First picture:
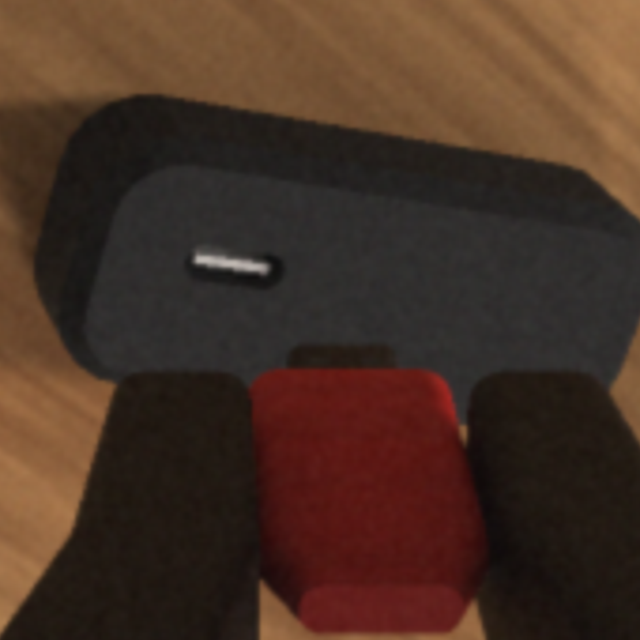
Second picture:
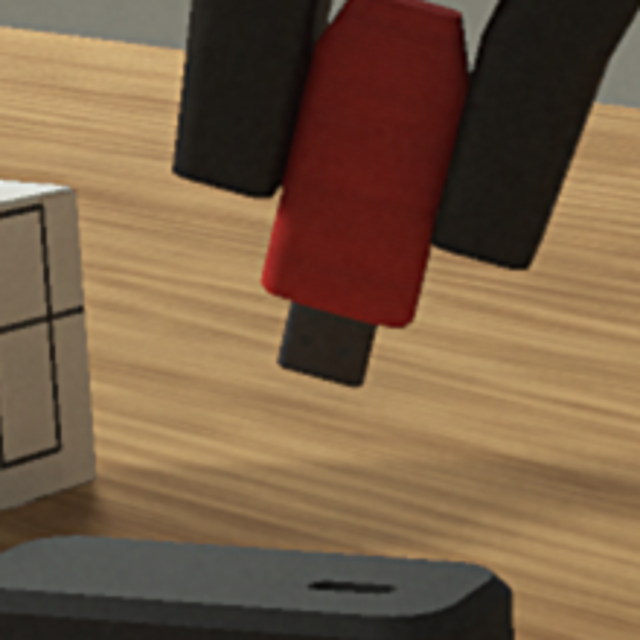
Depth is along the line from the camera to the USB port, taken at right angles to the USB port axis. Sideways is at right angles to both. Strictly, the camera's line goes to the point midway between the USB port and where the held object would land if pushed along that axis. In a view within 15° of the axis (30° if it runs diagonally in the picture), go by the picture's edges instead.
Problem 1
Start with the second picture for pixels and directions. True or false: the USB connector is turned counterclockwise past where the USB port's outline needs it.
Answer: True
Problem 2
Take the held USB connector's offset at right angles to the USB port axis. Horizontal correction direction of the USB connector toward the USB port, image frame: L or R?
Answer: R
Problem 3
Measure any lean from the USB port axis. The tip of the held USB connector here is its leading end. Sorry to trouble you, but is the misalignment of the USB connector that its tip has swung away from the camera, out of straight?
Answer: Yes
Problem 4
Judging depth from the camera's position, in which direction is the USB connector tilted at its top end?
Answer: Toward the camera's position
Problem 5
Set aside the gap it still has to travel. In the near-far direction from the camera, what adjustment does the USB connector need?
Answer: Move it farther from the camera.
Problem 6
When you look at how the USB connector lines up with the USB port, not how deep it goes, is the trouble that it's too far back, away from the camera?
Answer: No
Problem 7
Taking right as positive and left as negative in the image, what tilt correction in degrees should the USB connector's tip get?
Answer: 15°
